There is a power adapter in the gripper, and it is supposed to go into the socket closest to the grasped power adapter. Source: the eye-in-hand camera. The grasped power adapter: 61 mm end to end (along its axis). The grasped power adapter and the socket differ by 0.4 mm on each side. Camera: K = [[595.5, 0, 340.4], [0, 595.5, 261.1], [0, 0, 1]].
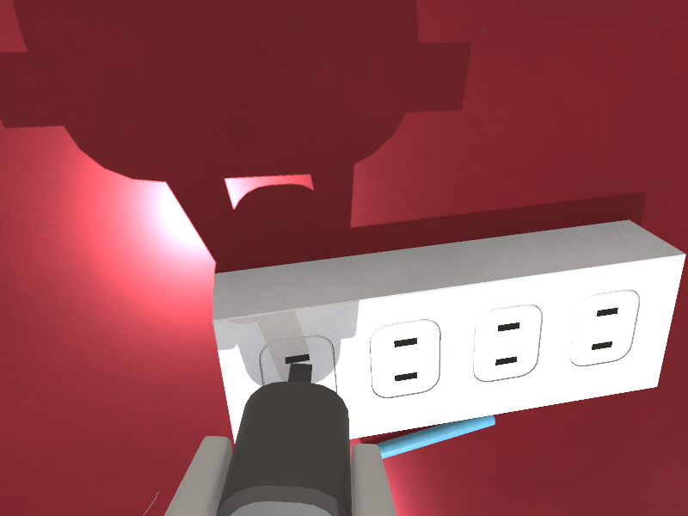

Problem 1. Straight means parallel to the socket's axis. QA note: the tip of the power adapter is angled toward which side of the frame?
Right
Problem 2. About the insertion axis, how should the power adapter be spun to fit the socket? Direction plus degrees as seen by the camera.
CCW 8°
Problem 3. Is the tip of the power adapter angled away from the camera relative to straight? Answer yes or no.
yes
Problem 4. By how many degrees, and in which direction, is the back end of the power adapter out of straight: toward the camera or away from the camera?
7°, toward the camera
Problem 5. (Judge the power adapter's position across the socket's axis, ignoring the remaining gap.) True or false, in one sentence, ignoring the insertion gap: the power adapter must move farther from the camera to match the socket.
False, it must not move farther from the camera.
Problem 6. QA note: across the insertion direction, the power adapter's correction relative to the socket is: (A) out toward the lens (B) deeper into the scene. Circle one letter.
A
